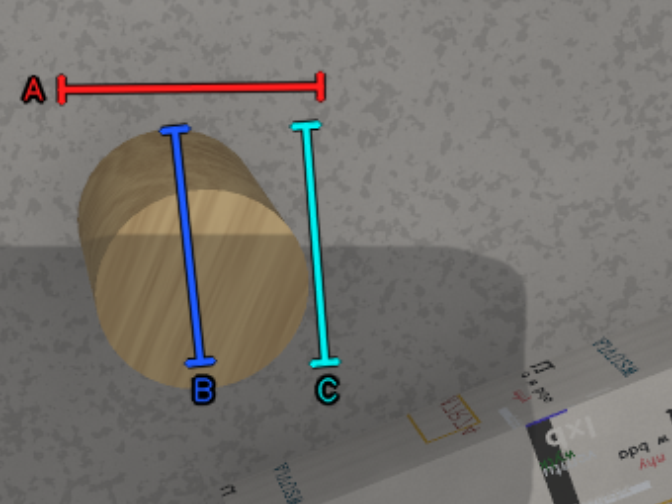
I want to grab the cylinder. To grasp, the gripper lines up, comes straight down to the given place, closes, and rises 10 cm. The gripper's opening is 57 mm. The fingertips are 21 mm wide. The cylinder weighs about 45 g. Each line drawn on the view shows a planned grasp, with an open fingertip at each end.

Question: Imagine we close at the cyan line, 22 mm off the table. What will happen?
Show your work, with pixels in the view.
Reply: Open fingertips: [305, 125] and [325, 362]
Way in: clear.
The fingers overlap it by 27 mm from their tips.
They only catch its edge, so the first finger pushes it aside.
Answer: A finger catches its edge, and pushes it aside.
